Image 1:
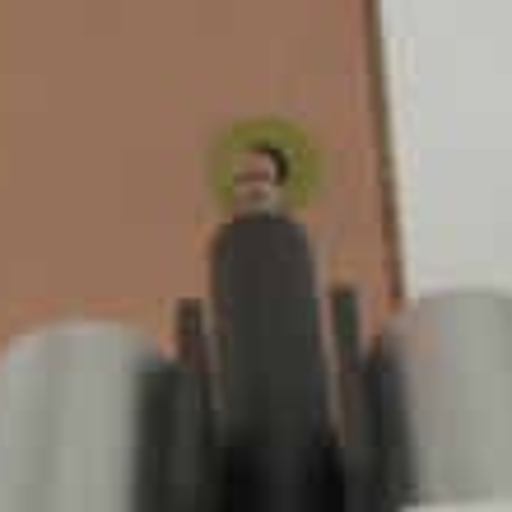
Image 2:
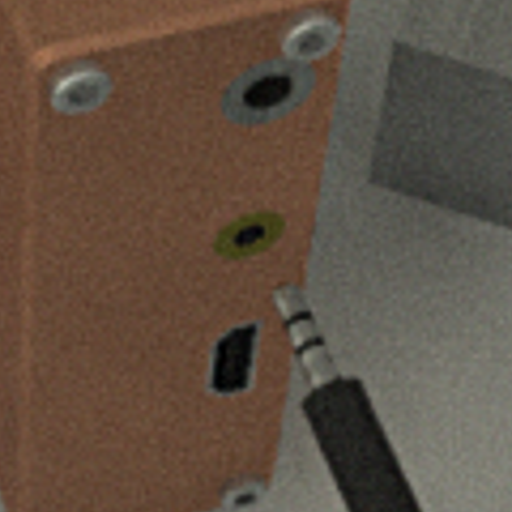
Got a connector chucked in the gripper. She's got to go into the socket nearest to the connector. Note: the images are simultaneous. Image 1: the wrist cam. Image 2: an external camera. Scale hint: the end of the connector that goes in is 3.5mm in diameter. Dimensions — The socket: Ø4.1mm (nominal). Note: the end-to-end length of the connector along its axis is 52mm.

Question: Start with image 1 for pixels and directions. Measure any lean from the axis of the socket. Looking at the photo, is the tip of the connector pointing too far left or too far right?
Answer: It's pointing too far left.

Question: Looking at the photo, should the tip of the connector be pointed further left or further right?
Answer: It should be pointed further right.

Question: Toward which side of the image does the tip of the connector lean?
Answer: Left

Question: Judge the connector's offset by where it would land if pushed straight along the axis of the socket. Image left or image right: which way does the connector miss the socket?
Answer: Image left

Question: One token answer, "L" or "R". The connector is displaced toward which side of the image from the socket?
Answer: L

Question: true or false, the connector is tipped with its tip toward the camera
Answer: true

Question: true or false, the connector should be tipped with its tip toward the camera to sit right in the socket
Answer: false

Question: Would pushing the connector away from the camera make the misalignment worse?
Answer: No

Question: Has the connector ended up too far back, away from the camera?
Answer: No

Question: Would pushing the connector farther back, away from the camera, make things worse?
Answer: No
